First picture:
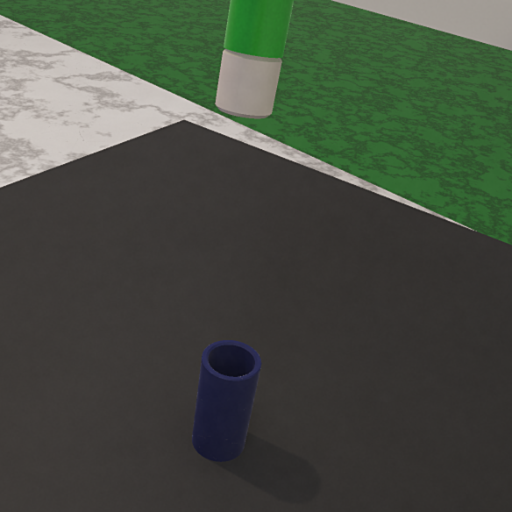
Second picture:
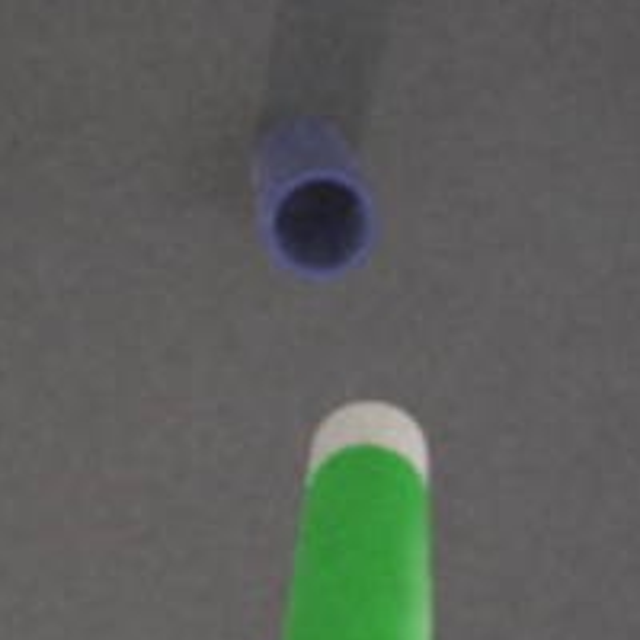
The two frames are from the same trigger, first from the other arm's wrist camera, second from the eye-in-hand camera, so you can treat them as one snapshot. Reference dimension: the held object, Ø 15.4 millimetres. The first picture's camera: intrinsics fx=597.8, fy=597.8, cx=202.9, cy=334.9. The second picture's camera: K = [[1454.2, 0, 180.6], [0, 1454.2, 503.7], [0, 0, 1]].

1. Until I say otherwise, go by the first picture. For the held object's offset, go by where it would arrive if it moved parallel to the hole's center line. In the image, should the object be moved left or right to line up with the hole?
Right
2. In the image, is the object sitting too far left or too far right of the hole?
Left
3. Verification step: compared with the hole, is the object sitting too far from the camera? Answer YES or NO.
YES
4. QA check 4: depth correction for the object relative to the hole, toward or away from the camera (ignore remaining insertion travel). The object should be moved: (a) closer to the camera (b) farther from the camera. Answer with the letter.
a
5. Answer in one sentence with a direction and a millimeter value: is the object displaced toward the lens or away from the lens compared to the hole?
It is displaced 3 mm away from the lens.
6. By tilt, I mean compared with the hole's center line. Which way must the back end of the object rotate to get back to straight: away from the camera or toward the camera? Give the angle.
Toward the camera, 8°
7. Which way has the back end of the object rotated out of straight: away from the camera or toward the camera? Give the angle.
Away from the camera, 8°
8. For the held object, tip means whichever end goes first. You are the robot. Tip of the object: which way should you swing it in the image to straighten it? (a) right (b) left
a
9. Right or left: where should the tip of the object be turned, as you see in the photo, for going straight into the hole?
right
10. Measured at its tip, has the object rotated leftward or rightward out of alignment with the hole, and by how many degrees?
Leftward, 2°
